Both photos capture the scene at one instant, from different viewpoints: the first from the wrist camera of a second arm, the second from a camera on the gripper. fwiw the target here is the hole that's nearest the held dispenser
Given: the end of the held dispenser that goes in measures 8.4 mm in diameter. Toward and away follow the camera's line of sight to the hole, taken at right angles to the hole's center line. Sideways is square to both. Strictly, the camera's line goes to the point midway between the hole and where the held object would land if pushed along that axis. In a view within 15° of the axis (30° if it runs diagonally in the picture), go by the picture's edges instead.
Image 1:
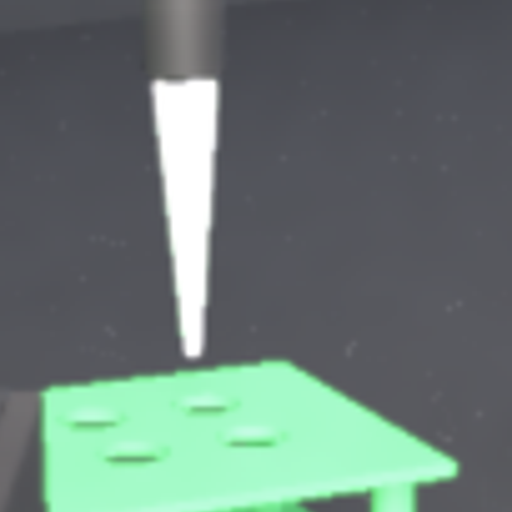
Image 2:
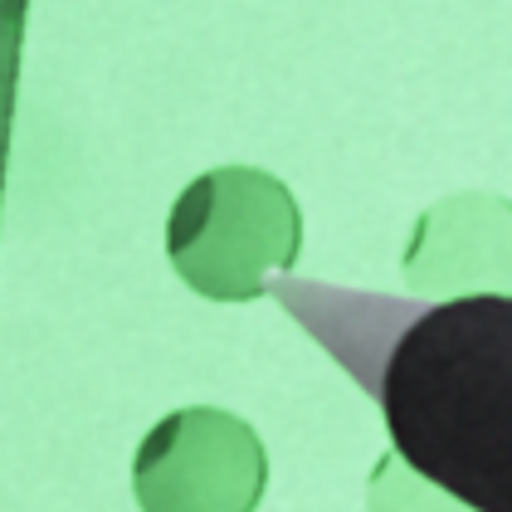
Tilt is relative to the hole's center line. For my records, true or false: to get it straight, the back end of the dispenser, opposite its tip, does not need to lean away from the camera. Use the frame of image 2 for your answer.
False

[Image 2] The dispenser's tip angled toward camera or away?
away

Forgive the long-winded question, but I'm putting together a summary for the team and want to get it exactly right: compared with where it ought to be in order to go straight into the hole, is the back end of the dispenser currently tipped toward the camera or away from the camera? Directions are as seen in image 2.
Toward

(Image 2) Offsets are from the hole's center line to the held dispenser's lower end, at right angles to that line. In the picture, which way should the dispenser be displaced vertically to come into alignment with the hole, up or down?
Up

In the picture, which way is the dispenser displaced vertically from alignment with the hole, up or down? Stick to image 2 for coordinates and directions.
Down

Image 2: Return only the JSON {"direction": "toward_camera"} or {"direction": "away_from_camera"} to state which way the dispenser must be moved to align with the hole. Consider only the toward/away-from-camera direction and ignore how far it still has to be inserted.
{"direction": "toward_camera"}

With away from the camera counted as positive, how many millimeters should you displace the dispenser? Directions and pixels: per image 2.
-1.1 mm

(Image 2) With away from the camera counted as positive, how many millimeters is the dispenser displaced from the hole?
1.1 mm
